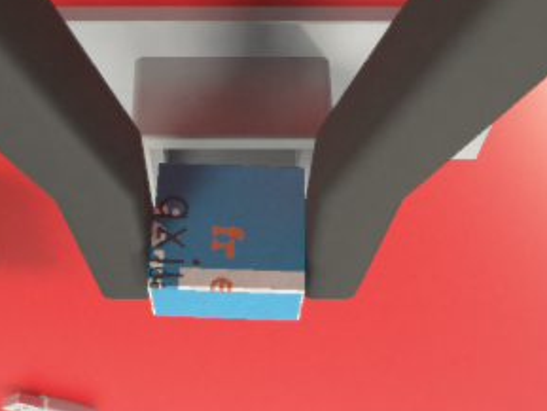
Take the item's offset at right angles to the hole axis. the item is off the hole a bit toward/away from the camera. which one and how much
toward, 12.4 mm
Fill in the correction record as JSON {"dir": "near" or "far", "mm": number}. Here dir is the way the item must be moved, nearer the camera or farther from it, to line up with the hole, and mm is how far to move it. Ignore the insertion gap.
{"dir": "far", "mm": 12.4}
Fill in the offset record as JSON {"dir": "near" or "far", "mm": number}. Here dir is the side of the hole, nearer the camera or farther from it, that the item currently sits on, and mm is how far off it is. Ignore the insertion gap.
{"dir": "near", "mm": 12.4}
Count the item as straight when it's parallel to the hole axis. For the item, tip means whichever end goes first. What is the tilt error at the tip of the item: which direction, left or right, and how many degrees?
Right, 2°
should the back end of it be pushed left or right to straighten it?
right
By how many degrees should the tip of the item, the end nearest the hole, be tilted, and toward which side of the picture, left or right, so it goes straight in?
2° to the left
